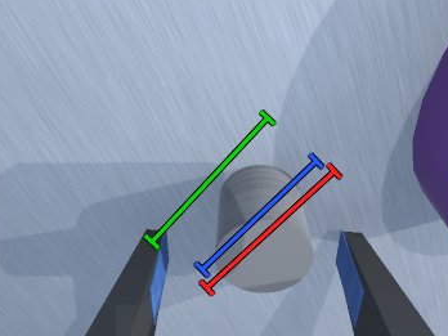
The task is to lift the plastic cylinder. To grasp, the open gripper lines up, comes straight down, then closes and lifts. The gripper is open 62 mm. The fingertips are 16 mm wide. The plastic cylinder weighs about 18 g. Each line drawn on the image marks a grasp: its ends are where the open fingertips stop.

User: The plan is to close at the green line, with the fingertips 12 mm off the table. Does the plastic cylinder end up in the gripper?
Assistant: No
